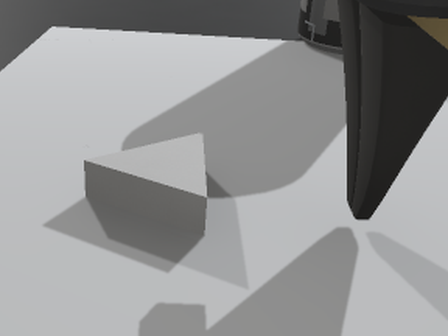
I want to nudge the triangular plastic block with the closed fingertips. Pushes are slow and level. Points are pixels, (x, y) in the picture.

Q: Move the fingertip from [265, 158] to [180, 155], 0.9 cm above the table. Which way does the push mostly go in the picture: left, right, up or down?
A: left

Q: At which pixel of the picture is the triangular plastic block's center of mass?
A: [163, 179]

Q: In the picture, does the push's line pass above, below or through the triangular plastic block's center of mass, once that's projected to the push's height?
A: Above it

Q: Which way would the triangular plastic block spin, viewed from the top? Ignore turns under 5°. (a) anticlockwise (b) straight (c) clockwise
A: a
